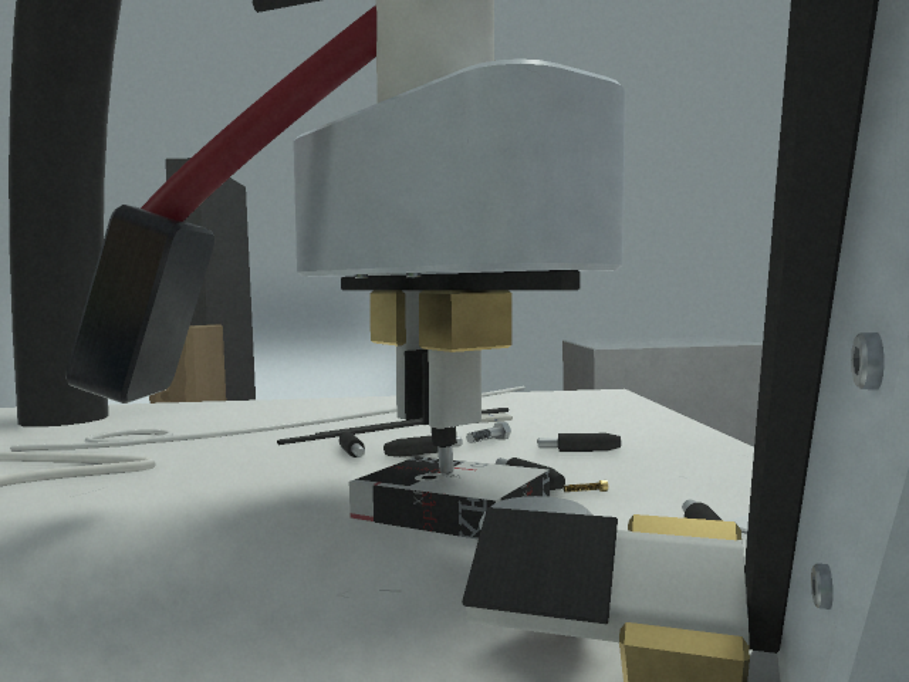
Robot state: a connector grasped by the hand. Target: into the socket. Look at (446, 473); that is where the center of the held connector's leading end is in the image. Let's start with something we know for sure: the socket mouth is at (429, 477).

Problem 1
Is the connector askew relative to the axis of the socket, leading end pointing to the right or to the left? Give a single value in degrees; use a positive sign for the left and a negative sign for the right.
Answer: -3

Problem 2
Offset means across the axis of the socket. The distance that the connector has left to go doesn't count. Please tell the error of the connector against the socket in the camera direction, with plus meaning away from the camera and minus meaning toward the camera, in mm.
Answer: +4.7 mm

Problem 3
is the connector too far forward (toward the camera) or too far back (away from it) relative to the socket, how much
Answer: too far back, 4.7 mm

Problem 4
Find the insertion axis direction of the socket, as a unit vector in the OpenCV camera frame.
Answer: [0.03, 1.00, 0.06]

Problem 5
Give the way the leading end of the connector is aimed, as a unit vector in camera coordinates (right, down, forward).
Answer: [0.08, 1.00, 0.01]

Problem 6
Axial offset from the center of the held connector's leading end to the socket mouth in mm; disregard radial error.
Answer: 0.3 mm

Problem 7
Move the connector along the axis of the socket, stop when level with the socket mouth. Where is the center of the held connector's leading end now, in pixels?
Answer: (446, 473)

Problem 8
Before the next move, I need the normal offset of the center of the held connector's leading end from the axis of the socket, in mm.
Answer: 8.2 mm
